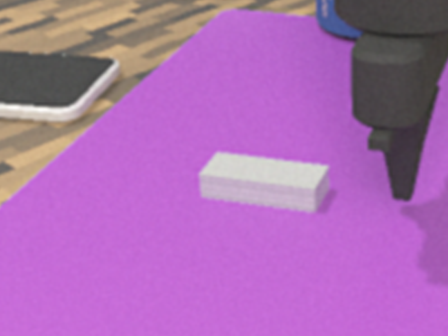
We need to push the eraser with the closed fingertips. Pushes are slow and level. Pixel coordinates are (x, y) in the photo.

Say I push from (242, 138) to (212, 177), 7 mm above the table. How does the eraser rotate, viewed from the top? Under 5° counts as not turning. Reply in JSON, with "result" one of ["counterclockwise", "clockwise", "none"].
{"result": "counterclockwise"}
